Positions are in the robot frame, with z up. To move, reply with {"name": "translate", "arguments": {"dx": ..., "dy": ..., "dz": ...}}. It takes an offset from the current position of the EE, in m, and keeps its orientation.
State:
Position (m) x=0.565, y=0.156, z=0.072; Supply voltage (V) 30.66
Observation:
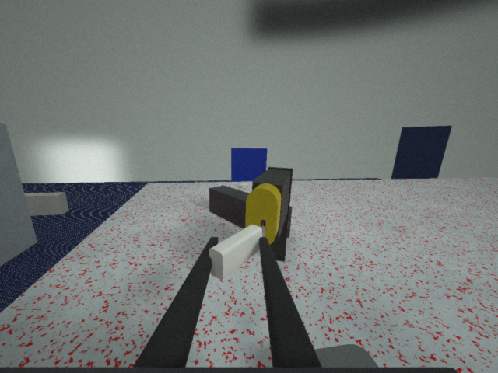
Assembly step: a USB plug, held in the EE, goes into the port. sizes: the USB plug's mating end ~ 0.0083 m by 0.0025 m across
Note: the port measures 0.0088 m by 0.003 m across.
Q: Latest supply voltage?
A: 30.66 V
